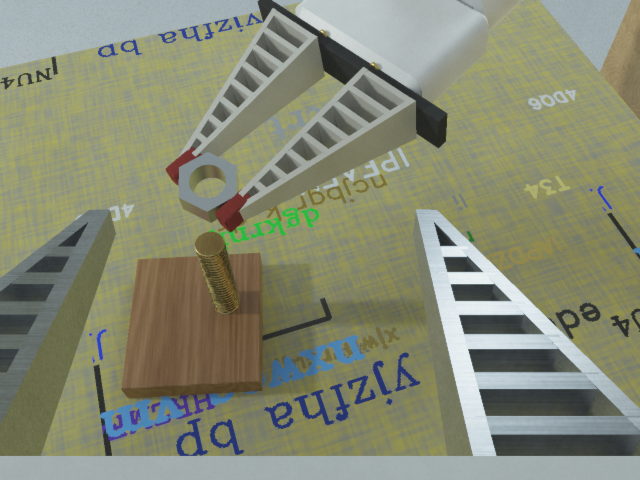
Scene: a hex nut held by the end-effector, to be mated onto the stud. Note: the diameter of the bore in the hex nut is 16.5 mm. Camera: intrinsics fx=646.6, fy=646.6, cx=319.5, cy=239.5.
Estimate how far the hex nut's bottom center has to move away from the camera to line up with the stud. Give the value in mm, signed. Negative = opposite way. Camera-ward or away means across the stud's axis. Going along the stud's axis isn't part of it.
-2
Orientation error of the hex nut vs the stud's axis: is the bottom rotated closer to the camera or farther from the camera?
farther
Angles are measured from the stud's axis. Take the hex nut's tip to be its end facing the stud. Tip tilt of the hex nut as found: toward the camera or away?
As found, the tip is tilted 14° away from the camera.
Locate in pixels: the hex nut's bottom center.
[211, 193]
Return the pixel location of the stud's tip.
[209, 243]
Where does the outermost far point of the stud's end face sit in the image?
[206, 232]
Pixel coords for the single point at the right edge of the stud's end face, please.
[223, 239]
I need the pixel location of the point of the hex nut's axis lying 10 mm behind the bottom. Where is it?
[208, 184]
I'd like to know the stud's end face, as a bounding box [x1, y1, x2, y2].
[195, 231, 223, 255]
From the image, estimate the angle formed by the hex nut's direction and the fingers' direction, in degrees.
88°
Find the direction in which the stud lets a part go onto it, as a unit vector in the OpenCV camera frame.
[0.02, 0.56, 0.83]
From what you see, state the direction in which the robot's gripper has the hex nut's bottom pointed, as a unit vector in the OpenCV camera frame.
[-0.03, 0.35, 0.94]
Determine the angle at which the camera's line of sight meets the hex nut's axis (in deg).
25°
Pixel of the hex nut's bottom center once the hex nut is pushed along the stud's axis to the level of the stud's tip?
[222, 236]
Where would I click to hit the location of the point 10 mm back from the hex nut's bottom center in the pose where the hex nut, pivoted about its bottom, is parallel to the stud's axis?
[207, 180]
